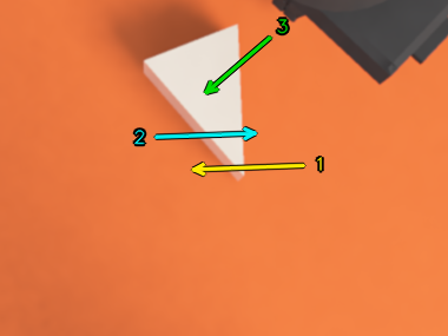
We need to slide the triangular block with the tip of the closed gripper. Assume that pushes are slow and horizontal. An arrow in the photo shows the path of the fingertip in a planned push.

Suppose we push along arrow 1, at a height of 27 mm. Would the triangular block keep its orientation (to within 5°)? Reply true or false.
false

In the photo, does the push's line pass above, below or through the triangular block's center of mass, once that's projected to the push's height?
Below it

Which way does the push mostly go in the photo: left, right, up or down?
left

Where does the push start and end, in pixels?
From (303, 165) to (194, 169)
